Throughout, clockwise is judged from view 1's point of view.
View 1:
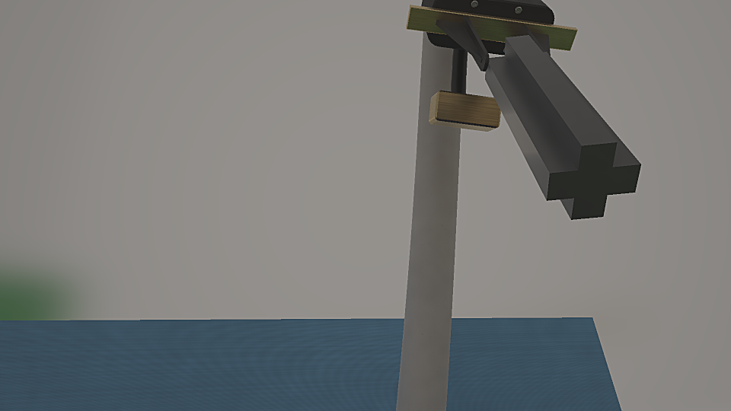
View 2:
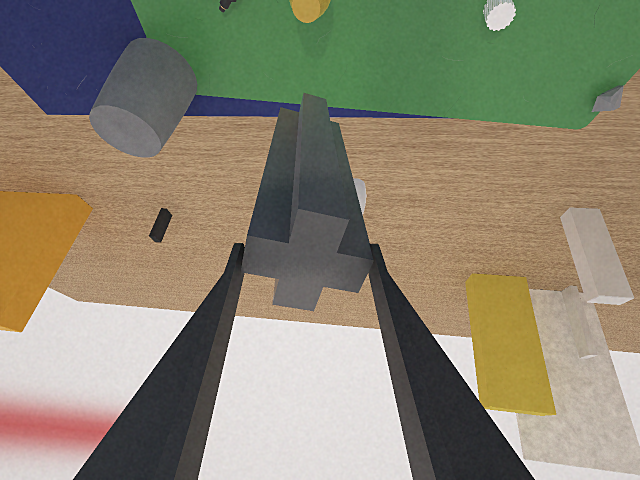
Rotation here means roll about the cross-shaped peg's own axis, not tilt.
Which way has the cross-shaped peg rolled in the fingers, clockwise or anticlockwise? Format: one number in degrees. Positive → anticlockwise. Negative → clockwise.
+14
